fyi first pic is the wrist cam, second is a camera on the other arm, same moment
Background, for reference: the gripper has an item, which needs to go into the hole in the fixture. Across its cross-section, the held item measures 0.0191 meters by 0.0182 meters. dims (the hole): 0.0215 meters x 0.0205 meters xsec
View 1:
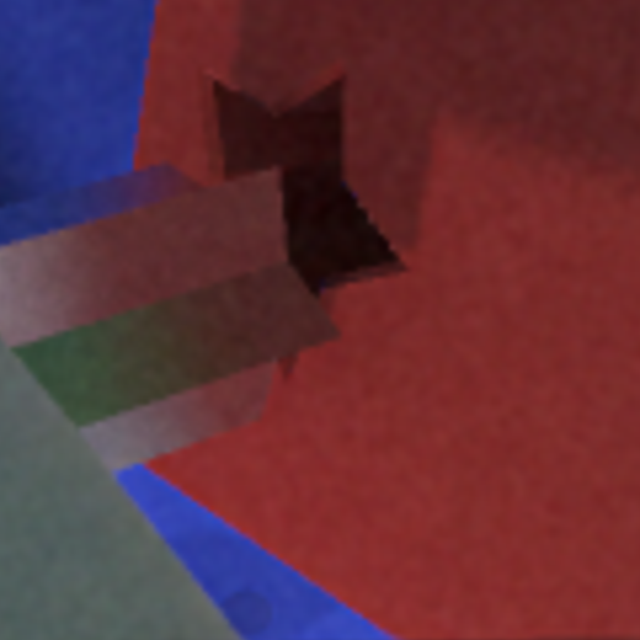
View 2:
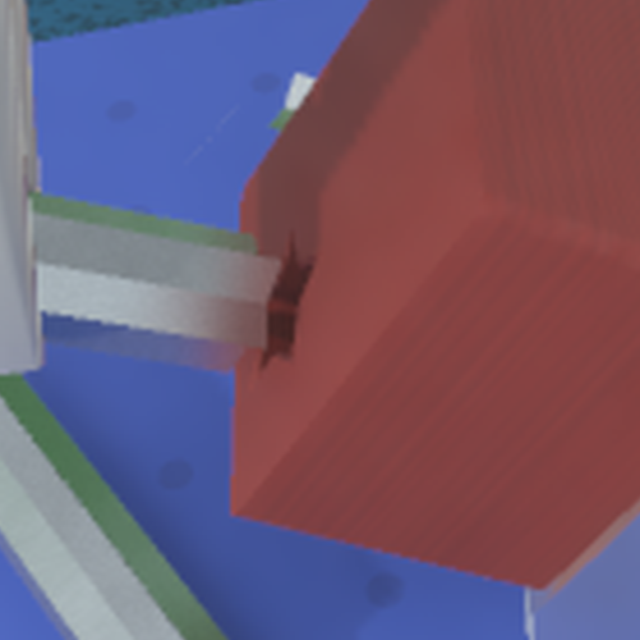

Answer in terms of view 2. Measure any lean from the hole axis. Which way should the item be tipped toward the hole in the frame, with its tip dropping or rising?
dropping

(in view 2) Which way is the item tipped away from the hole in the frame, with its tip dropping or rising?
rising

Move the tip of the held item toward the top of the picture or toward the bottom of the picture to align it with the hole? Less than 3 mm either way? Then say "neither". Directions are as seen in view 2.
neither

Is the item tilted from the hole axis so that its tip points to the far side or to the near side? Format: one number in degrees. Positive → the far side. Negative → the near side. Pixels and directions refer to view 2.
+4

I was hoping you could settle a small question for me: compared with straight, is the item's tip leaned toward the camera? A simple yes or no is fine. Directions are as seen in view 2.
No

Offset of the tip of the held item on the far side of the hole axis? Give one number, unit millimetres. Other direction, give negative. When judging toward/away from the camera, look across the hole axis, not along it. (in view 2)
-4.8

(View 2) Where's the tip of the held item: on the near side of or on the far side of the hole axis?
Near side
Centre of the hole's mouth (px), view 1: [275, 204]
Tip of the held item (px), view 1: [239, 279]
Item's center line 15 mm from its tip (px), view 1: [65, 334]
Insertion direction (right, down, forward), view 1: [0.84, -0.09, 0.53]
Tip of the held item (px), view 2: [250, 303]
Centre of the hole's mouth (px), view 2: [279, 307]
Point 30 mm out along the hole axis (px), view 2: [75, 249]
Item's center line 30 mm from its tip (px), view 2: [38, 265]
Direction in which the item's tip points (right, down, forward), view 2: [0.88, 0.23, 0.41]
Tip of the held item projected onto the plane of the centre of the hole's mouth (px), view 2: [289, 314]
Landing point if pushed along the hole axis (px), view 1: [299, 268]

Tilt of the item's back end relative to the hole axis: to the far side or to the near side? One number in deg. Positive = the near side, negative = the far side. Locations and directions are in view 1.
-3

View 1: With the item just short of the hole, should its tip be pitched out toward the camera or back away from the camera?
Back away from the camera
